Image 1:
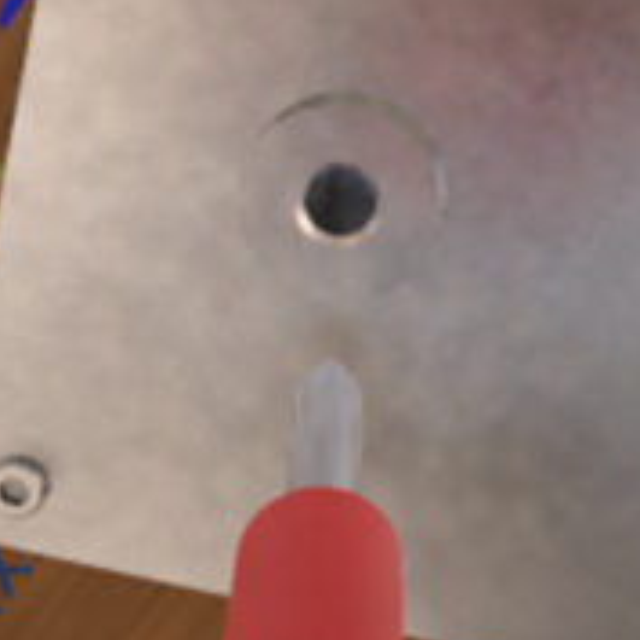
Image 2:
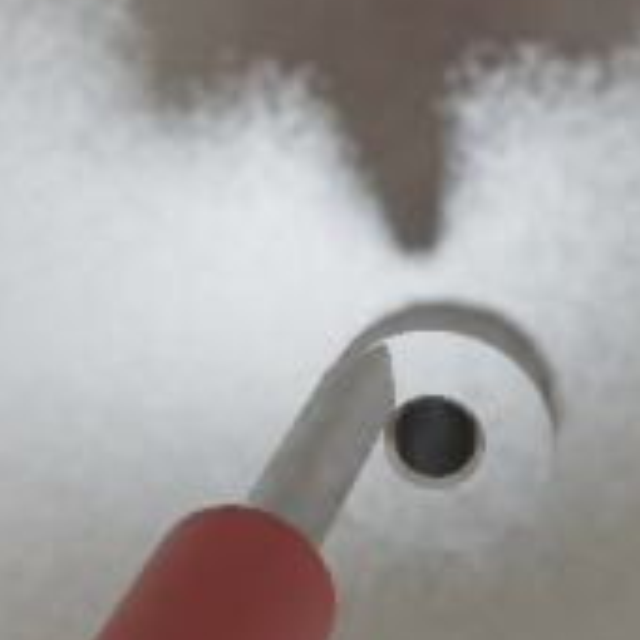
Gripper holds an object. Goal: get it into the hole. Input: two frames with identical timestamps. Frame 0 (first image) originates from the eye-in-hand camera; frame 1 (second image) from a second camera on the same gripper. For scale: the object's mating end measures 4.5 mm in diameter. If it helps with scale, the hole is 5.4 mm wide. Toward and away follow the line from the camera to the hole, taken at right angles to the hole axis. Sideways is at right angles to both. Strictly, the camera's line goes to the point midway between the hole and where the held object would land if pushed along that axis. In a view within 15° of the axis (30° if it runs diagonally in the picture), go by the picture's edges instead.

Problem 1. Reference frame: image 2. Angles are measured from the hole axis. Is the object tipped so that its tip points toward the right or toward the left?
Its tip points toward the right.
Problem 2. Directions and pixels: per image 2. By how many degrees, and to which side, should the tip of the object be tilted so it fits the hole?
7° to the left
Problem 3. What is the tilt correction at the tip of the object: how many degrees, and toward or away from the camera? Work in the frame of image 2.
3° away from the camera
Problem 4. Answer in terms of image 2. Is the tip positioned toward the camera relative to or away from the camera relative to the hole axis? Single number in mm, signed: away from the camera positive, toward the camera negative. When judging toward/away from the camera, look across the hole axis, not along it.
-8.5
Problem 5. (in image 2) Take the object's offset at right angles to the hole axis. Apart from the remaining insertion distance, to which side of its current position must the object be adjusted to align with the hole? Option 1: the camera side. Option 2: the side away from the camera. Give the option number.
2
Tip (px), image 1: (330, 361)
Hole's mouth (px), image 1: (338, 204)
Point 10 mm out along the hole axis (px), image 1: (315, 246)
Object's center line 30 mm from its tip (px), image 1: (319, 557)
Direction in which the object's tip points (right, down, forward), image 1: [-0.14, -0.23, 0.96]
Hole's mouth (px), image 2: (434, 442)
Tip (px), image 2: (384, 348)
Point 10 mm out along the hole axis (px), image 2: (422, 511)
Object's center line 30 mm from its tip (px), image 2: (245, 587)
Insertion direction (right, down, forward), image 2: [0.11, -0.23, 0.97]
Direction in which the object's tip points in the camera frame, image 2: [0.25, -0.24, 0.94]
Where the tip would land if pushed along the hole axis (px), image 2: (394, 305)
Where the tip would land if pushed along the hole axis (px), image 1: (346, 326)
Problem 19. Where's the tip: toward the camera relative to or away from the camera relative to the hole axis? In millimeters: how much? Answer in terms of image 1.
Away, 8.4 mm
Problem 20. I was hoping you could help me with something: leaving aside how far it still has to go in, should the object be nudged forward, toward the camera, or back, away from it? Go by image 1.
forward
